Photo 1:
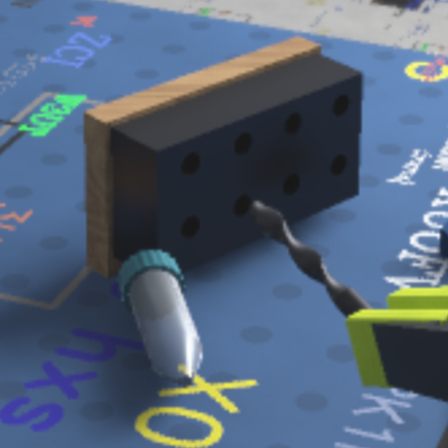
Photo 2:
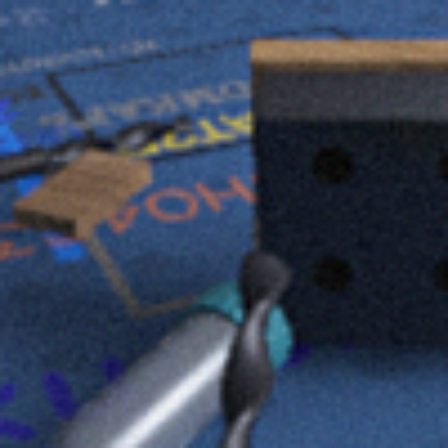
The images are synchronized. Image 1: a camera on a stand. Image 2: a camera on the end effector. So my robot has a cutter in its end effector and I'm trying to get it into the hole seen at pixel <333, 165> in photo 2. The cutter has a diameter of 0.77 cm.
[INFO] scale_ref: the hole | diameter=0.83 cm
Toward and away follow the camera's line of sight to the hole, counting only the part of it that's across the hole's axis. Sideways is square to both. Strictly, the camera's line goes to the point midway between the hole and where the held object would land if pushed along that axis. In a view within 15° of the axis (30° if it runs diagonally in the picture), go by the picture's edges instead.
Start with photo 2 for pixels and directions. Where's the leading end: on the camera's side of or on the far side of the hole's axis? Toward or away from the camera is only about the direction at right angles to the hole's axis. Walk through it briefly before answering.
Photo 2: leading end at (265, 262), hole at (333, 165)
Photo 1: leading end at (256, 207), hole at (190, 164)
Let g be the gap along the axis, d the offset away from photo 2's camera, and s the offset to the right in photo 2
s ≈ -10.7 mm
In photo 2 it looks 14.7 mm out along the axis: 0.44 g + 0.89 d + 0.05 s = 14.7
In photo 1 it looks 24.5 mm out along the axis: 0.74 g + 0.39 d + 0.55 s = 24.5
Solving: g = 43.3 mm, d = -4.3 mm
Final answer: camera's side
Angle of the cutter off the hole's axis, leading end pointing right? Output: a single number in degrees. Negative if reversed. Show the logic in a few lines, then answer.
Leading end at (265, 262)
30 mm back along its center line: (240, 427)
If it were straight, that would be at (255, 382)
The difference has a component of 14.8 px left
At about 7.59 px/mm, that's 14.8 / 7.59 = 1.9 mm
Its rear end leans asin(1.9 / 30) = 4° that way, so its leading end points right
Final answer: 4
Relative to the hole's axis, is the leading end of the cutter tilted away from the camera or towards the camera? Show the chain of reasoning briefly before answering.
If it were straight, the cutter would be seen about 31° from end-on
It's seen about 47° from end-on
Its rear end leans 47 - 31 = 16° away from the camera, so its leading end points towards the camera
Final answer: towards
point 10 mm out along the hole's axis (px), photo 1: (210, 174)
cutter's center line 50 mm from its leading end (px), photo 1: (356, 310)
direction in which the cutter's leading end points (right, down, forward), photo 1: [-0.59, -0.54, 0.59]
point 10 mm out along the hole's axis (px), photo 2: (333, 190)
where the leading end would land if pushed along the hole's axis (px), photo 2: (276, 141)
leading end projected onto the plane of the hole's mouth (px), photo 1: (166, 159)
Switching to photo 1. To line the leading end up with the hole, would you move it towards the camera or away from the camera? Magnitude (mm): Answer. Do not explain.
away, 11.5 mm
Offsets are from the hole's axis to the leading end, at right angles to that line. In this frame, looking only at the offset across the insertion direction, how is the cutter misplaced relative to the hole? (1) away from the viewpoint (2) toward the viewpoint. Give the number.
2
